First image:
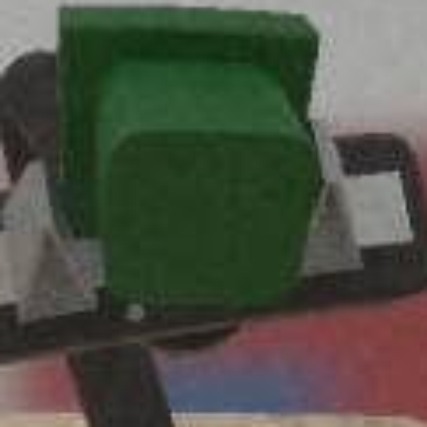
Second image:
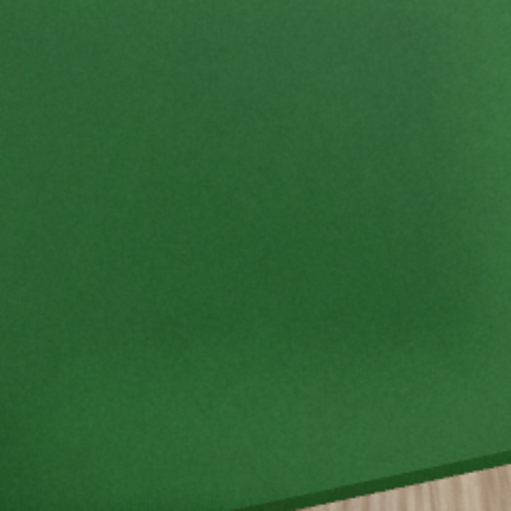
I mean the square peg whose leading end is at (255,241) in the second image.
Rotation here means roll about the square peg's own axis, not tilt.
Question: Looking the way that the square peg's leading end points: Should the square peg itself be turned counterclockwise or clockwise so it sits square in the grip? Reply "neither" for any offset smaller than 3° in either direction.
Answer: clockwise
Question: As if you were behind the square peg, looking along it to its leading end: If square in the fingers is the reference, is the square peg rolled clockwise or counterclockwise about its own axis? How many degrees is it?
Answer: counterclockwise, 12°
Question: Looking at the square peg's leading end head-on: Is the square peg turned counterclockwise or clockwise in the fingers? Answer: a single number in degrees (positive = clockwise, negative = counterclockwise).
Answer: 12
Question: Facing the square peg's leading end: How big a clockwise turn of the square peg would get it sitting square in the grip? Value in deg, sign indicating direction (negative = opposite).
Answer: -12
